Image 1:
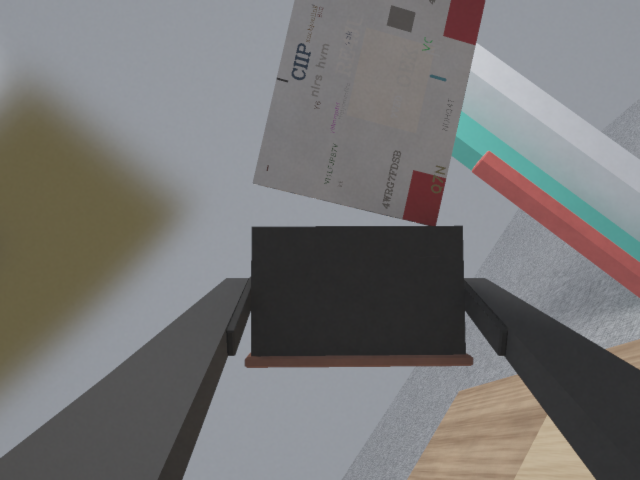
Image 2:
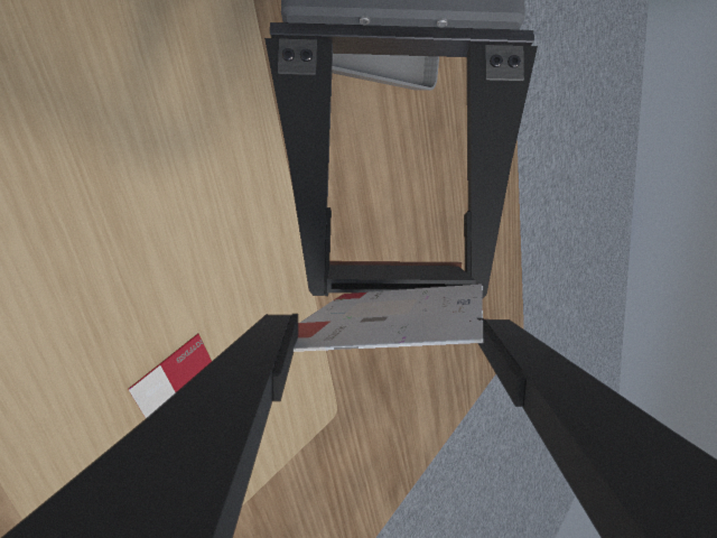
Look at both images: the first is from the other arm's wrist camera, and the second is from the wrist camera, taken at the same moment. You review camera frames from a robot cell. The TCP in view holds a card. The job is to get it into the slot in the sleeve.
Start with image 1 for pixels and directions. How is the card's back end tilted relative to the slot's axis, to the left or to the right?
right
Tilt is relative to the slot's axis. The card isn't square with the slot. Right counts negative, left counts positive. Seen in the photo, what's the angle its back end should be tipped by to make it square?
13°
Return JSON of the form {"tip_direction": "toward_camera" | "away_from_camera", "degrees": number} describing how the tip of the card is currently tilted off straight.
{"tip_direction": "away_from_camera", "degrees": 2}
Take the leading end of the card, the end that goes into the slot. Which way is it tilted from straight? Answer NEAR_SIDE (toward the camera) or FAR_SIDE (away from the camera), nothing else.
FAR_SIDE
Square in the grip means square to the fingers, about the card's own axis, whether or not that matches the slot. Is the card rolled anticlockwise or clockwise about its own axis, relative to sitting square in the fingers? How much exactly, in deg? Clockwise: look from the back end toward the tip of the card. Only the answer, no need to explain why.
7° anticlockwise
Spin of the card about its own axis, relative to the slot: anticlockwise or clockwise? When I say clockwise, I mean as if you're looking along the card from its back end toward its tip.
anticlockwise
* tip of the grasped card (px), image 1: (345, 206)
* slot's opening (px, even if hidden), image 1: (356, 227)
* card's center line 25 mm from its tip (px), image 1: (365, 120)
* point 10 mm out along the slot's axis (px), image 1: (356, 191)
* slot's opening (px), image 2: (401, 286)
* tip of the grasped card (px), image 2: (410, 290)
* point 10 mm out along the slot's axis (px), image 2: (403, 291)
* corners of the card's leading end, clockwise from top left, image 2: (346, 293), (478, 284), (478, 286), (346, 295)
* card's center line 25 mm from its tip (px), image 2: (401, 301)
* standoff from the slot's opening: 6.0 mm
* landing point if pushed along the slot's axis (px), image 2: (408, 287)
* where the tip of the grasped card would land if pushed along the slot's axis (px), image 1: (346, 227)
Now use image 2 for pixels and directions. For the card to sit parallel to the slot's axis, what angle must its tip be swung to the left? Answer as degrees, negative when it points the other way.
+13
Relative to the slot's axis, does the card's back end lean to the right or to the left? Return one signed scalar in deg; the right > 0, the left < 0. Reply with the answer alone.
-13
